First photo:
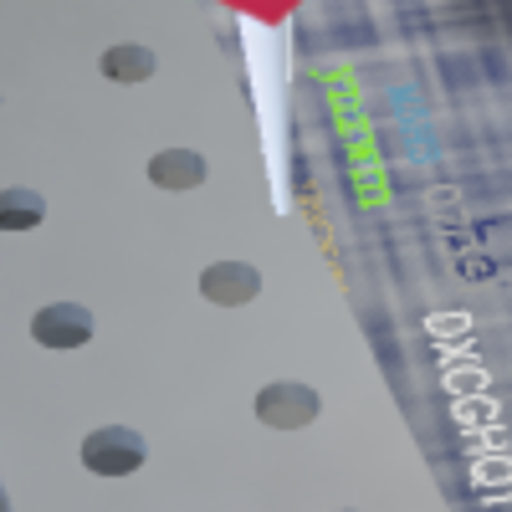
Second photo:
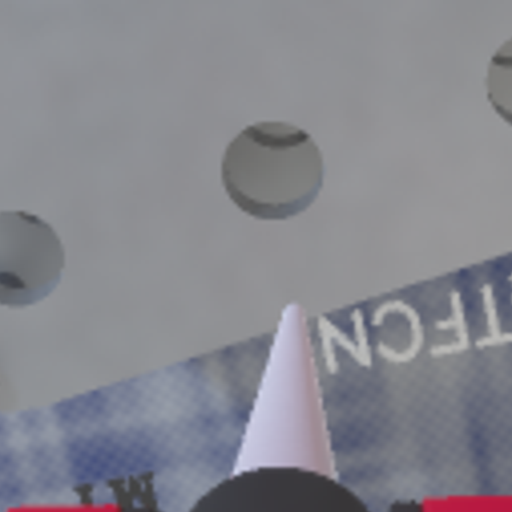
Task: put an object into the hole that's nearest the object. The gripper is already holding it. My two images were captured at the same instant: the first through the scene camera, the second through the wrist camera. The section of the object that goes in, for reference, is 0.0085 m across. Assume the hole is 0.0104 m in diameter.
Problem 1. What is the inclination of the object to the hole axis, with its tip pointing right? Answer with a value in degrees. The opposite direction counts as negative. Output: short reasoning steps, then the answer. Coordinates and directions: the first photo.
Tip at (282, 211)
30 mm back along its center line: (268, 59)
If it were straight, that would be at (279, 58)
The difference has a component of 10.5 px left
At about 7.13 px/mm, that's 10.5 / 7.13 = 1.5 mm
Its rear end leans asin(1.5 / 30) = 3° that way, so its tip points right
So: 3
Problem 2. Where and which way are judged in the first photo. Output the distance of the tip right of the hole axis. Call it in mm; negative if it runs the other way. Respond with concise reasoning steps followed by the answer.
Tip at (282, 211), hole at (287, 405)
Gap along the axis ≈ 39.5 mm
Pushed straight in, it lands at (285, 391)
Its miss has a component of 1.1 px left
Scale that way ≈ 6.4 px/mm
Offset = 1.1 / 6.4 = 0.2 mm
So: -0.2
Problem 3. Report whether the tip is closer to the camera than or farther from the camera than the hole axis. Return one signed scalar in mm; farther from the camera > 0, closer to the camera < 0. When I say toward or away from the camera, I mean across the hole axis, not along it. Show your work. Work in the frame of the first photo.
The first photo: tip at (282, 211), hole at (287, 405)
The second photo: tip at (294, 313), hole at (272, 171)
Let g be the gap along the axis, d the offset away from the first photo's camera, and s the offset to the right in the first photo
s ≈ -0.2 mm
In the first photo it looks 28.5 mm out along the axis: 0.67 g + 0.74 d = 28.5
In the second photo it looks 2.8 mm across the axis (right is positive): 0.99 d + 0.11 s = 2.8
Solving: g = 39.4 mm, d = 2.9 mm
So: 2.9
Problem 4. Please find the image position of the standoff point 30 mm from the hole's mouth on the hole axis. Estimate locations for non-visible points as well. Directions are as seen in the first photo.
(284, 270)
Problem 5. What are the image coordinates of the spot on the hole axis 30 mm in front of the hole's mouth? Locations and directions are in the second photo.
(263, 275)
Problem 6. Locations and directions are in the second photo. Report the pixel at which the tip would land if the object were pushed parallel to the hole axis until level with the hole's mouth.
(300, 168)
